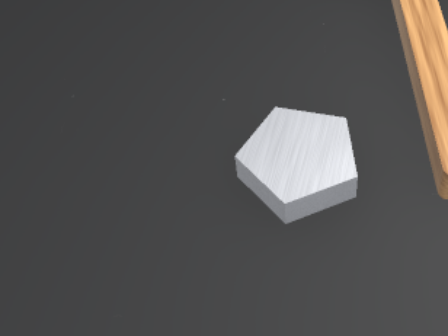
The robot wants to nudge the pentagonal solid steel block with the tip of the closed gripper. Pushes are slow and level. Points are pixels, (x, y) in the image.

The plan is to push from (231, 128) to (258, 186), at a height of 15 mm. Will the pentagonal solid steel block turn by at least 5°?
Yes.
